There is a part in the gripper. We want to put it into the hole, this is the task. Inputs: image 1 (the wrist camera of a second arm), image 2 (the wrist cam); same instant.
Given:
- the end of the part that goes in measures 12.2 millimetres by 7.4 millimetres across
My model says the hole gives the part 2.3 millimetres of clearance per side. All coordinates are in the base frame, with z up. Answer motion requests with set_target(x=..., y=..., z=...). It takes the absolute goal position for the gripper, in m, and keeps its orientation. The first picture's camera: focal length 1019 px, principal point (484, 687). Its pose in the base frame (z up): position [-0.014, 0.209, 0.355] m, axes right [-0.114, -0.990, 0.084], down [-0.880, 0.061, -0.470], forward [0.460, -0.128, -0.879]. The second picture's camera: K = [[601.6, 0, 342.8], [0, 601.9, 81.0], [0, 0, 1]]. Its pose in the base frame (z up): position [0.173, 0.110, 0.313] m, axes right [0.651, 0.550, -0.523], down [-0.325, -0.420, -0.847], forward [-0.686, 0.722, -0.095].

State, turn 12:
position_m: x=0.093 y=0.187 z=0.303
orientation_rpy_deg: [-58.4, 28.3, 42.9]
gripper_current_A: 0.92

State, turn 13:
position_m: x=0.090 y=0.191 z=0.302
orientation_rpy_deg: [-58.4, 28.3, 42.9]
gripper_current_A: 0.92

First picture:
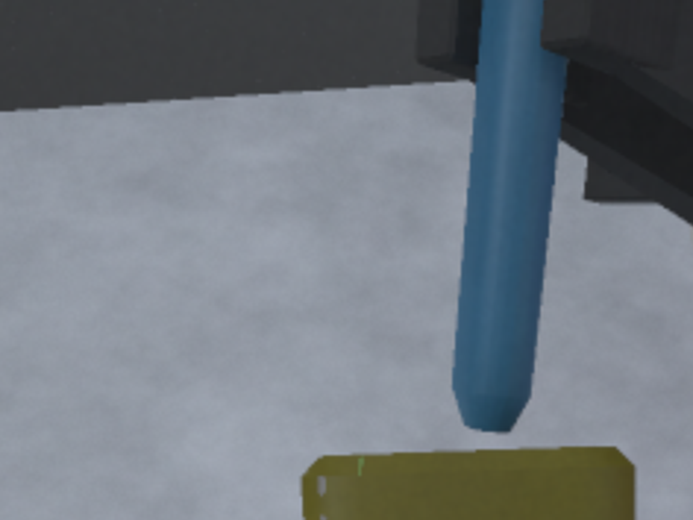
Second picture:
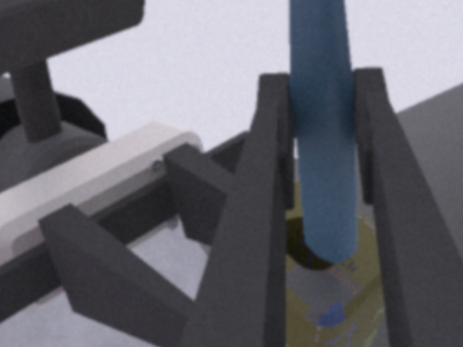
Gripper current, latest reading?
0.92 A

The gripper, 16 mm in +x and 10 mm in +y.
set_target(x=0.106, y=0.201, z=0.302)
